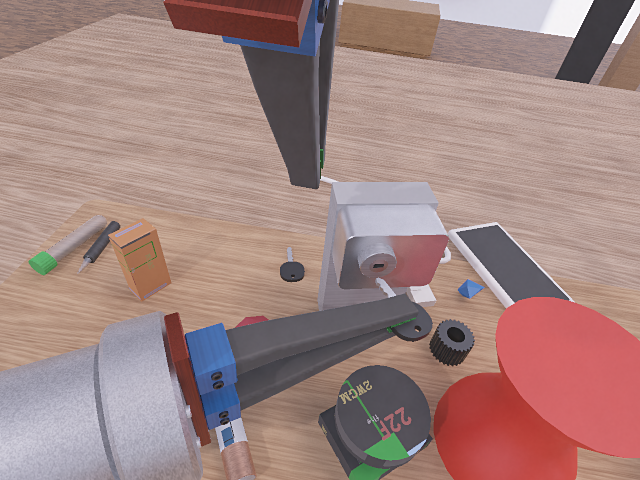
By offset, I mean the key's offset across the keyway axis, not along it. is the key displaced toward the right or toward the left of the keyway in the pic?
toward the left
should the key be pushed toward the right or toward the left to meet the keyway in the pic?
toward the right
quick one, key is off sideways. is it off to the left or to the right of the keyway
to the left
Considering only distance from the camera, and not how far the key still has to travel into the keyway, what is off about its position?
It is too far from the camera
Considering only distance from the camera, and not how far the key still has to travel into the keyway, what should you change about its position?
Move it closer to the camera
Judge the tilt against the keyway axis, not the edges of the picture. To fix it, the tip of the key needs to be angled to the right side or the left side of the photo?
It needs to be angled to the right side.
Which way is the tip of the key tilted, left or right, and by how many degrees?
Left, 19 degrees
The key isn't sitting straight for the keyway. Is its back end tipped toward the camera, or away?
Away
